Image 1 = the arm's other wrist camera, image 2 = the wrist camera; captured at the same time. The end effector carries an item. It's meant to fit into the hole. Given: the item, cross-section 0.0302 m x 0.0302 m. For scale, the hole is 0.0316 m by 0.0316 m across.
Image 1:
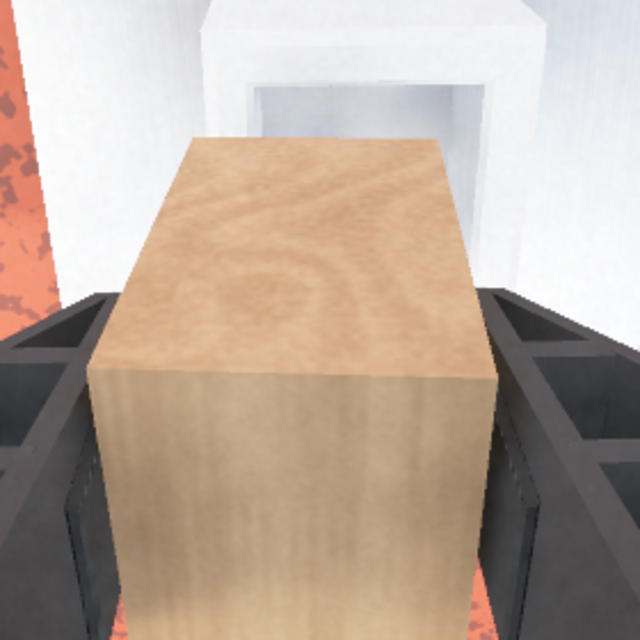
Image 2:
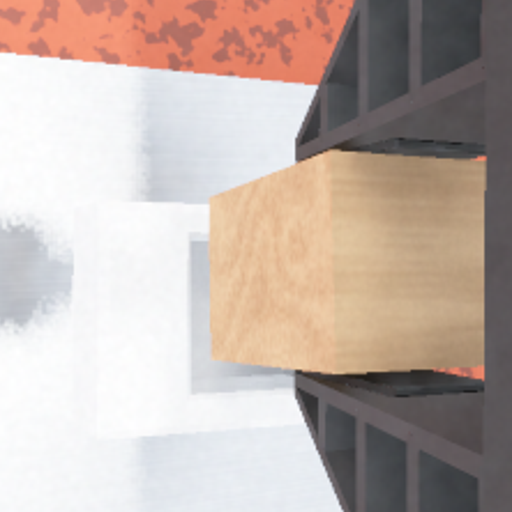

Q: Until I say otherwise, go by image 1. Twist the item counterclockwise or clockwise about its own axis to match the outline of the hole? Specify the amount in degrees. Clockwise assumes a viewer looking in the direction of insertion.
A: 0°
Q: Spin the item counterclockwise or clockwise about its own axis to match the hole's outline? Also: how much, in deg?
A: 0°
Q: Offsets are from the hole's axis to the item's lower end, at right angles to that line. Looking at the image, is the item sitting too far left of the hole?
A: Yes
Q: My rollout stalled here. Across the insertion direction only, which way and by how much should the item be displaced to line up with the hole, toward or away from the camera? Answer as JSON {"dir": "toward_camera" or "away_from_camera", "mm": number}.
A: {"dir": "toward_camera", "mm": 0.7}
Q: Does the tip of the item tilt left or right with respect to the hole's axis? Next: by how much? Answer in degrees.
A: Right, 4°
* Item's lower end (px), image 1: (314, 245)
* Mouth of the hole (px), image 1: (366, 194)
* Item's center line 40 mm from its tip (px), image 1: (297, 455)
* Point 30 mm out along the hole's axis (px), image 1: (387, 305)
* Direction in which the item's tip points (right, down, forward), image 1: [0.06, -0.46, 0.89]
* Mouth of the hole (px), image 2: (264, 314)
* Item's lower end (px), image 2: (283, 278)
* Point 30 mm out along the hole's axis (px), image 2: (334, 324)
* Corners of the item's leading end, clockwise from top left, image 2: (208, 197), (350, 203), (353, 353), (210, 359)
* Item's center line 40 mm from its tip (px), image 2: (396, 265)
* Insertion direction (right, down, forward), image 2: [-0.41, 0.00, 0.91]
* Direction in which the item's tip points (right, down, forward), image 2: [-0.41, 0.06, 0.91]
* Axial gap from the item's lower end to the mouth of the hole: 12.5 mm
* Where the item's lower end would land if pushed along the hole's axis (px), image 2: (257, 277)
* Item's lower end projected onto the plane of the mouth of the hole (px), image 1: (312, 205)
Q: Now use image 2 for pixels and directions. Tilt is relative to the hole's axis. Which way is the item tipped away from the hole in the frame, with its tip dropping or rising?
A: dropping
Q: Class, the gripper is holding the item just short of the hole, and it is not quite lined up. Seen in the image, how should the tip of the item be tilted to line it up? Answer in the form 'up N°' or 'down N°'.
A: up 3°
